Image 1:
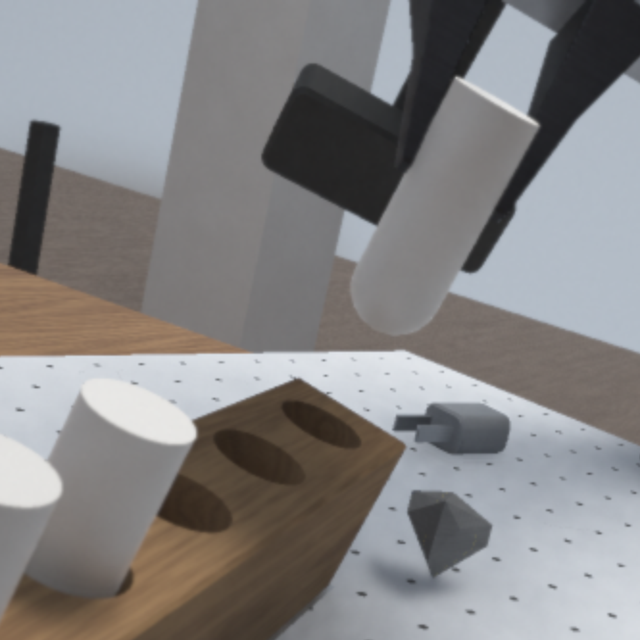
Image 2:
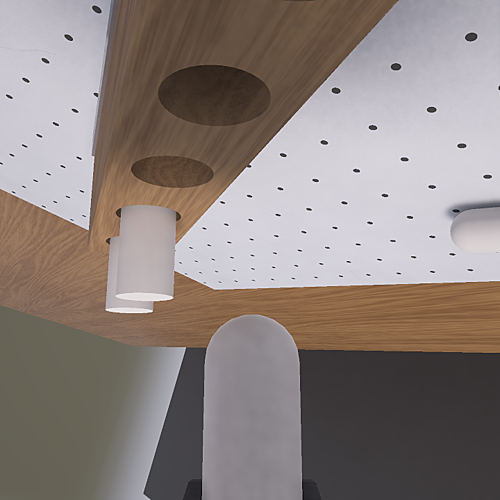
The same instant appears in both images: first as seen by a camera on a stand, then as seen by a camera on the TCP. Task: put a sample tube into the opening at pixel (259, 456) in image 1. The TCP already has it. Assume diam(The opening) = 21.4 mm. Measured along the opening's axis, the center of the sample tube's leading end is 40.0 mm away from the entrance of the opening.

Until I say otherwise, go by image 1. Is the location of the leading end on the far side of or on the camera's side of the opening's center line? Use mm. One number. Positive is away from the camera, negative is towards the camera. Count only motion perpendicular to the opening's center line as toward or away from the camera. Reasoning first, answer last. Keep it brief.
Image 1: leading end at x=376, y=327, opening at x=259, y=456
Image 2: leading end at x=252, y=315, opening at x=215, y=98
Let g be the gap along the axis, d the offset away from image 1's camera, and s the offset to the right in image 1
s ≈ 8.5 mm
In image 1 it looks 33.3 mm out along the axis: 0.93 g + 0.37 d - 0.01 s = 33.3
In image 2 it looks 39.9 mm out along the axis: 0.86 g - 0.51 d + 0.02 s = 39.9
Solving: g = 40.0 mm, d = -10.4 mm
Answer: -10.4
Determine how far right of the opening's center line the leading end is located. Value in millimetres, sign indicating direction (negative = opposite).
8.5
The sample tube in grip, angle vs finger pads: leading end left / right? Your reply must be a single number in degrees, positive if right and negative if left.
0
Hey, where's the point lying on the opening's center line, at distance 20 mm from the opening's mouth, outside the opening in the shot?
x=301, y=378
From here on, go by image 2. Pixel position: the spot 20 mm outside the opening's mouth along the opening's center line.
x=213, y=198
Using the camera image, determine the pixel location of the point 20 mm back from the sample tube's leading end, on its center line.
x=252, y=423
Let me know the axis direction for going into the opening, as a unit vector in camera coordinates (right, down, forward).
[0.00, -0.97, 0.22]
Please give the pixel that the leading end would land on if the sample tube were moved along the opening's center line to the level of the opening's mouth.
x=252, y=128
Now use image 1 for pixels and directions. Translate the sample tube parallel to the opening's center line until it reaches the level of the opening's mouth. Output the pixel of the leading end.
x=287, y=492
